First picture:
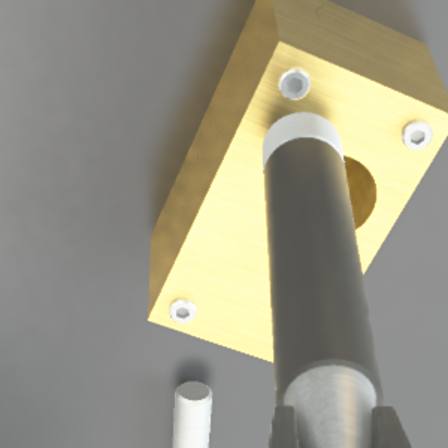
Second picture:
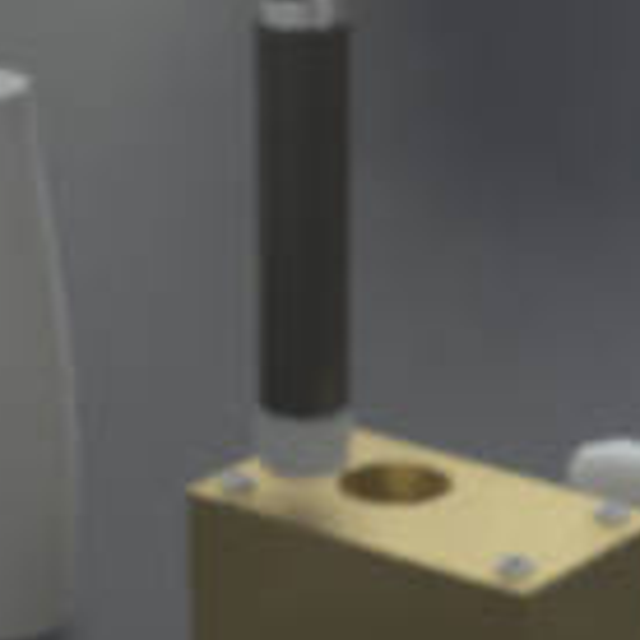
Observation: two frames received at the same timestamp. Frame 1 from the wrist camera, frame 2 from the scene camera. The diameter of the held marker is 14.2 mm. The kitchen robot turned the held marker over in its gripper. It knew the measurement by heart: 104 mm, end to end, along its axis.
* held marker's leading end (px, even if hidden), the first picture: (301, 147)
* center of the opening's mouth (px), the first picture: (329, 197)
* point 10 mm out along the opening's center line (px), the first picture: (335, 225)
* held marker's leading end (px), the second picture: (304, 464)
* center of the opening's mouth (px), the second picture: (394, 483)
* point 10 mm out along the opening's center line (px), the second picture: (395, 423)
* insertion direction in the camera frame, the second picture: [0.02, 0.93, 0.37]
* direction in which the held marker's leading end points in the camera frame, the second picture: [0.03, 0.92, 0.40]
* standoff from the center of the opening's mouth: 4.3 mm
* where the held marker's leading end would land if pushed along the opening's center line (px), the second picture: (304, 490)
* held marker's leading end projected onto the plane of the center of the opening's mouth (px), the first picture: (299, 136)
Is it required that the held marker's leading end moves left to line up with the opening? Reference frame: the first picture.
no
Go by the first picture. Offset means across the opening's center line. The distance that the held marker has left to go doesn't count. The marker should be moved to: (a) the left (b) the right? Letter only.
b
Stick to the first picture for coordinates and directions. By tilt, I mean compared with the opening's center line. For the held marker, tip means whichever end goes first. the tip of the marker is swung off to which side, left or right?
right
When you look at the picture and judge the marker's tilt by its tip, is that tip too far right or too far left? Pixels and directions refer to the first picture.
The tip is too far right.
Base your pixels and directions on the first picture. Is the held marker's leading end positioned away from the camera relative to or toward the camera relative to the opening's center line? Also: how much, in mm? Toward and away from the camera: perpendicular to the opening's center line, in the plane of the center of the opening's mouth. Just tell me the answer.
toward, 13.8 mm
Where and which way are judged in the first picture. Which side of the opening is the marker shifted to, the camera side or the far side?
The camera side, 13.8 mm.
